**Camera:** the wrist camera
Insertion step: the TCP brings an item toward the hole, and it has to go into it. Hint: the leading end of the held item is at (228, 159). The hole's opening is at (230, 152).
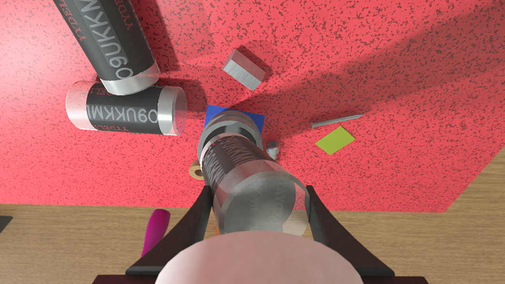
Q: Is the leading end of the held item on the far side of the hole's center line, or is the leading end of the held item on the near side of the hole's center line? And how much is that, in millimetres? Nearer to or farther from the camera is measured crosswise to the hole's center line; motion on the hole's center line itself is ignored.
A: Far side, 3.2 mm
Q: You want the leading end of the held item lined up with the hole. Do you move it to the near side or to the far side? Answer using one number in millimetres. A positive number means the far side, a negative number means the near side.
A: -3.2
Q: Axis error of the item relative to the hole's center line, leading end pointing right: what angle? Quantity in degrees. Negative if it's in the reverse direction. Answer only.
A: -13
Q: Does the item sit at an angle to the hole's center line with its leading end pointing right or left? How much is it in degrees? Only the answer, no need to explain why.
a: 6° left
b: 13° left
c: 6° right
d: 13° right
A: b
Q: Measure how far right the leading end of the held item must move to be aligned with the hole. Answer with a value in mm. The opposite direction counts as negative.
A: 1.1
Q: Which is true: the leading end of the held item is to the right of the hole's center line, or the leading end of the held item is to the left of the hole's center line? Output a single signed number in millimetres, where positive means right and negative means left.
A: -1.1
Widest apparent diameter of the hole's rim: 56 px
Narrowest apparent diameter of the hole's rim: 53 px
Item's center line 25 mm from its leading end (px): (235, 169)
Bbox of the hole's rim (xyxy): [202, 125, 258, 179]
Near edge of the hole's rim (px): (232, 125)
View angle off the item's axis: 21°
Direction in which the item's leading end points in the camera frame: [-0.29, -0.23, 0.93]
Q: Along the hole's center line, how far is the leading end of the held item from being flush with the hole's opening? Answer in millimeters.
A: Hard to tell at this size: roughly 0 to 15 mm. A closer look would settle it.
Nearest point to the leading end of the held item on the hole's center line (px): (230, 155)
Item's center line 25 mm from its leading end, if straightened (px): (227, 169)
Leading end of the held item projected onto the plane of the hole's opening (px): (228, 156)
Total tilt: 13°
